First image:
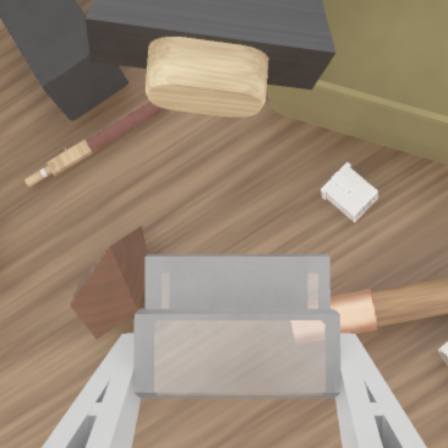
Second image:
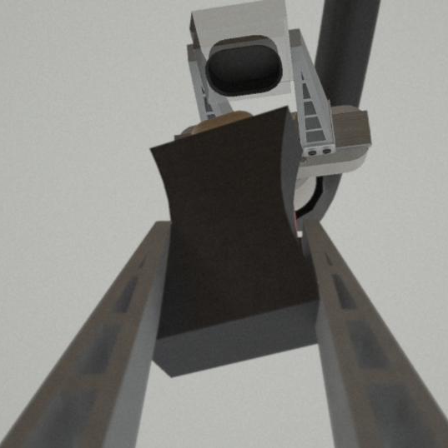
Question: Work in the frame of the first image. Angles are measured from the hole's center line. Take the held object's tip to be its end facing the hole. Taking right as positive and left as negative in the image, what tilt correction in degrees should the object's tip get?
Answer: 4°
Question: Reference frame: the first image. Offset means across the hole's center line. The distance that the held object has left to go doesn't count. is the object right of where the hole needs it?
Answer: no
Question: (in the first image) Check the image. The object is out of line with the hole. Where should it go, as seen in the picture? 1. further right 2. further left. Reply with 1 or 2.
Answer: 1
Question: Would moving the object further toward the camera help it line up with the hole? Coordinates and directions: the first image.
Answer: No
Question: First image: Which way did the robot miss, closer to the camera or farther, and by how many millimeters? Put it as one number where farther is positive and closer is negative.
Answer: -1.5 mm
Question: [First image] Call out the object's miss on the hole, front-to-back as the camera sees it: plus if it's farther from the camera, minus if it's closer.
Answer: -1.5 mm
